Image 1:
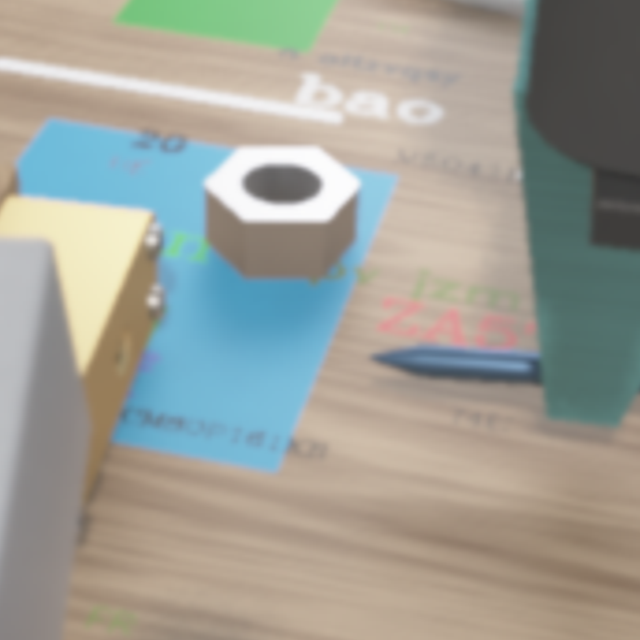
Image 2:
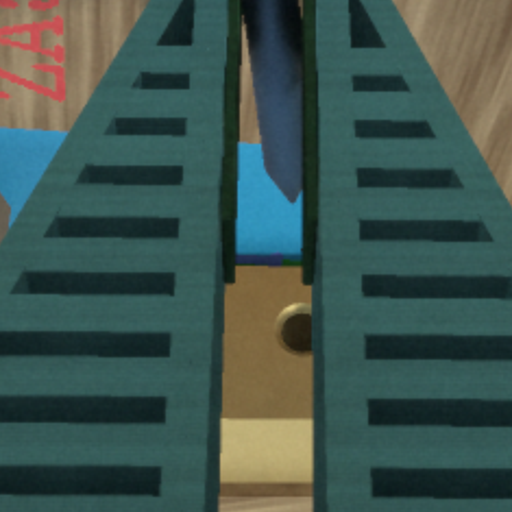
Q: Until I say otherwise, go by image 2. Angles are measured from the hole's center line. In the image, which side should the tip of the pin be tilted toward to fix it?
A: Left
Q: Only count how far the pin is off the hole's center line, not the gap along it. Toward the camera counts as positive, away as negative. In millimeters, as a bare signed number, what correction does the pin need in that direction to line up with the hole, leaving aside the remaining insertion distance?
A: -3.1
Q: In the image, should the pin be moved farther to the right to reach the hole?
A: Yes
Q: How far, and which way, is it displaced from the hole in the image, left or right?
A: 2.2 mm left
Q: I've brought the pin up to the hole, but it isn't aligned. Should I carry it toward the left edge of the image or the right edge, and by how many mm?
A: The right edge, 2.2 mm
